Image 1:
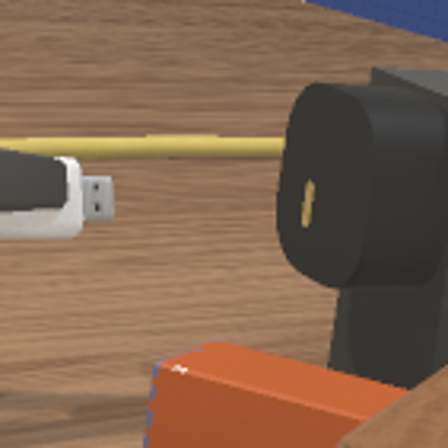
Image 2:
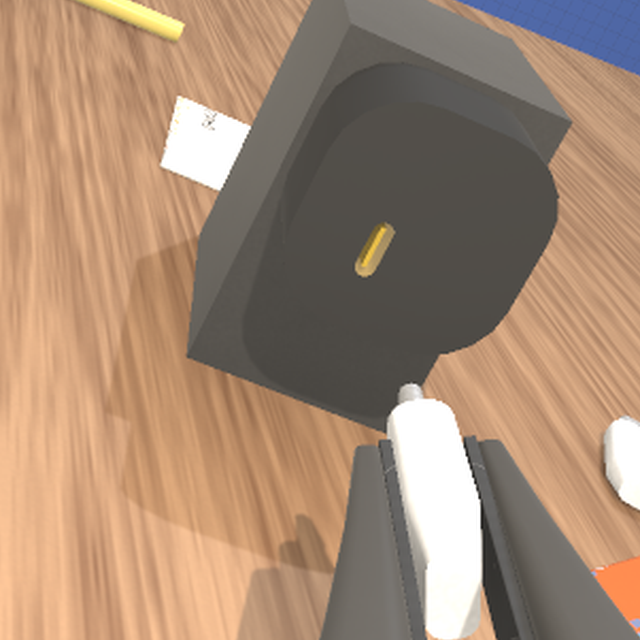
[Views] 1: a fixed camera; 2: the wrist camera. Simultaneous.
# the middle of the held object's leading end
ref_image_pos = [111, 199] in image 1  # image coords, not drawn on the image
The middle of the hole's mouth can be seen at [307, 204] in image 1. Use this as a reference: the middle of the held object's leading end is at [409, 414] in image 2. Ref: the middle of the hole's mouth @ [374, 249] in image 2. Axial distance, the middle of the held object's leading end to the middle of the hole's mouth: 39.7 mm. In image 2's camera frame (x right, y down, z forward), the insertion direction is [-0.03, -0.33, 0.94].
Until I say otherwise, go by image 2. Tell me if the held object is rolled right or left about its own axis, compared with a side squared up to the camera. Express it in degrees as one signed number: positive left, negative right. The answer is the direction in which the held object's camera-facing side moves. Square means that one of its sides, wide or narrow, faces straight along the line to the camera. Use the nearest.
-11.9
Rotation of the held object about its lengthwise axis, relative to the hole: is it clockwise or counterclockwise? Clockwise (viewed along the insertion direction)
Counterclockwise
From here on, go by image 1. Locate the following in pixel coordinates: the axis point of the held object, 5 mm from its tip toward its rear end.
[85, 198]
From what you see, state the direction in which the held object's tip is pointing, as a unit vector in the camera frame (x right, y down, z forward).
[0.80, 0.05, 0.60]
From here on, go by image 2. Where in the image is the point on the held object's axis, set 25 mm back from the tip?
[450, 580]
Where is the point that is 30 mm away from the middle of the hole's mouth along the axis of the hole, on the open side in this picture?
[398, 366]
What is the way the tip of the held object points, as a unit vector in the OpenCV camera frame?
[-0.05, -0.33, 0.94]
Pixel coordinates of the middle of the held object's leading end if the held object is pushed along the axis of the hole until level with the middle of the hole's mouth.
[374, 249]
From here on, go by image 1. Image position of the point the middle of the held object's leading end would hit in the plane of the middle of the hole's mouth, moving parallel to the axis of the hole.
[308, 204]
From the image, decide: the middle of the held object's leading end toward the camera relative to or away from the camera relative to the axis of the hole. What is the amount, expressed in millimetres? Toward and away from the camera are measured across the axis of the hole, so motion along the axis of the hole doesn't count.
0 mm
